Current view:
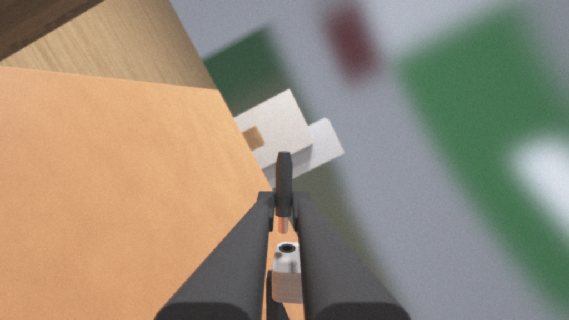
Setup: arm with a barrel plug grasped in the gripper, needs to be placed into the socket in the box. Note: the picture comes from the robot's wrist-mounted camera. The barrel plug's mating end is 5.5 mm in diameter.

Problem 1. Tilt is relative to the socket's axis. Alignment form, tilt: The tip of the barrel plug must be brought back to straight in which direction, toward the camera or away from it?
The tip must be brought back 5° away from the camera.
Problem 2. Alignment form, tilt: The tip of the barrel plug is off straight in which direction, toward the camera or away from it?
The tip is off straight by 5° toward the camera.
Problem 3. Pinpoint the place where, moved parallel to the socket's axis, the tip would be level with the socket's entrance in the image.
(283,247)
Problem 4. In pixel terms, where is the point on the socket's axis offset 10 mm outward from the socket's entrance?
(287,232)
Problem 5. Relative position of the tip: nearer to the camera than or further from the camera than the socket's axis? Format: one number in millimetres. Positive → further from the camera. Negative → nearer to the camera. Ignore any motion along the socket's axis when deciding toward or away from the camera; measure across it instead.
+1
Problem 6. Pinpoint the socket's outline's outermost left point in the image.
(282,248)
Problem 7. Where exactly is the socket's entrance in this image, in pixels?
(287,248)
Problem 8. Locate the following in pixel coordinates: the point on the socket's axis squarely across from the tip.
(287,233)
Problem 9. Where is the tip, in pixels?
(283,232)
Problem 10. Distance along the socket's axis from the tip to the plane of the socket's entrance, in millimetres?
9 mm
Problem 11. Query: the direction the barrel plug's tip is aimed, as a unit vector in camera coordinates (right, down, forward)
[-0.01, 0.99, 0.17]
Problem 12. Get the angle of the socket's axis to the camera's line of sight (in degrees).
58
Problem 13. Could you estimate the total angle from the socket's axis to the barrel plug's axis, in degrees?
5
